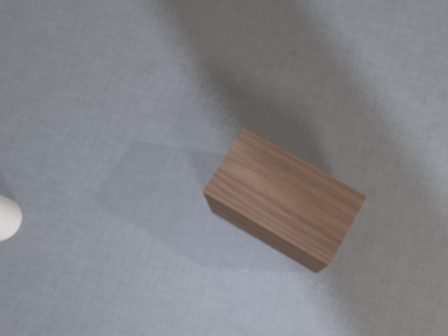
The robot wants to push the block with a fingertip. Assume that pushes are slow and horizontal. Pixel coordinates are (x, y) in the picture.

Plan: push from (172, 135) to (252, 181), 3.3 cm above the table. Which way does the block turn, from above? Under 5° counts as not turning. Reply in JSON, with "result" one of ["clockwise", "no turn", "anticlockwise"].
{"result": "no turn"}

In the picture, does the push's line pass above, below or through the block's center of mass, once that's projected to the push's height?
Through it

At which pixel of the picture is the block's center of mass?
(282, 204)
